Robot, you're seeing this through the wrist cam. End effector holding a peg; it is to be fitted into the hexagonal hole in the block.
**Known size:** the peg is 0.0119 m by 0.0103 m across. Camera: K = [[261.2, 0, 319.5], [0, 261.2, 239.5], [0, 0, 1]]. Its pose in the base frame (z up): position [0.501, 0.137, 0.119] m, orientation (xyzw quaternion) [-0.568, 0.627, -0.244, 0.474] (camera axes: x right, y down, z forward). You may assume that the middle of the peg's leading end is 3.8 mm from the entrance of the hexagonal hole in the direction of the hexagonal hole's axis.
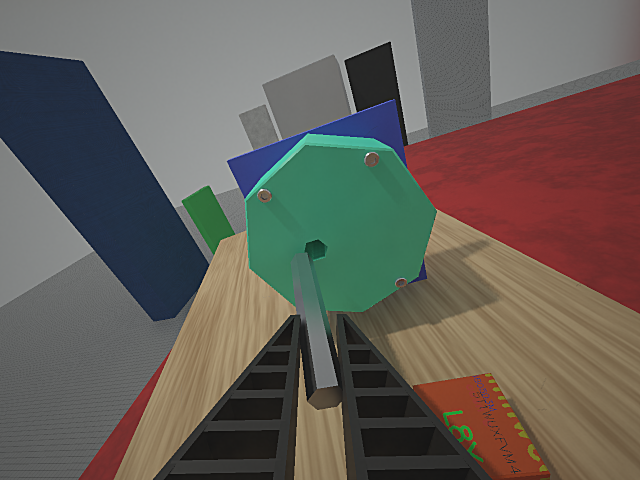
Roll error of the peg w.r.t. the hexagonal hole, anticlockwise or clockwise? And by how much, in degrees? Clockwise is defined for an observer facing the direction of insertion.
clockwise, 18 degrees
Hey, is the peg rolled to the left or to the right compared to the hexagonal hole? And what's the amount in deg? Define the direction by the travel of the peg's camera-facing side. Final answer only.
right, 18 degrees
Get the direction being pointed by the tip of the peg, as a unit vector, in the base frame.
[0.97, 0.24, 0.07]
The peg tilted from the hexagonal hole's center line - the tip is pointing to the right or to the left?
left
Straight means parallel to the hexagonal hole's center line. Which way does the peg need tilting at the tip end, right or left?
Right
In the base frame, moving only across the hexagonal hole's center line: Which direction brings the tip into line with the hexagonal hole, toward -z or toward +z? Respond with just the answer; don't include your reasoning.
+z
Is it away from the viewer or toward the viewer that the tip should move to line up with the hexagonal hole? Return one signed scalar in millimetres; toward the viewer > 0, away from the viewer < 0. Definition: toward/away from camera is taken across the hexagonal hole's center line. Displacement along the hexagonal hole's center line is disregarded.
5
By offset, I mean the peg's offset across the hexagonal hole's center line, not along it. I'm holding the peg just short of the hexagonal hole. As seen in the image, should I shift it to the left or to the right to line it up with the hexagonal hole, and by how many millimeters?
To the right, 7 mm
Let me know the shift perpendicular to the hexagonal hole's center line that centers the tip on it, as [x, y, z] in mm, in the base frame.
[1.0, -8.4, 1.9]
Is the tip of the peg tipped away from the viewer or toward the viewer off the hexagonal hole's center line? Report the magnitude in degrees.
toward, 1 degree
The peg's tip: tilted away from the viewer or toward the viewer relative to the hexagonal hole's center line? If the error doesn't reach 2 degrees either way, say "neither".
neither
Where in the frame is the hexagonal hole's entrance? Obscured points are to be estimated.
(315, 250)
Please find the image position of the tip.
(301, 261)
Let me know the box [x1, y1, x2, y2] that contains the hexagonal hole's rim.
[304, 239, 327, 260]
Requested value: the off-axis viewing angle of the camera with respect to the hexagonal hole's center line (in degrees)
29 degrees
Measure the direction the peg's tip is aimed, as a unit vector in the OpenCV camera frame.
[-0.16, -0.47, 0.87]
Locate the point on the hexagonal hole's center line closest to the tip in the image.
(315, 253)
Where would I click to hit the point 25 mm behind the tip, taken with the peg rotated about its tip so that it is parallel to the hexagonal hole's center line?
(299, 290)
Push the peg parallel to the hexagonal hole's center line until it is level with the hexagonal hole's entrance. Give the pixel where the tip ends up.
(302, 257)
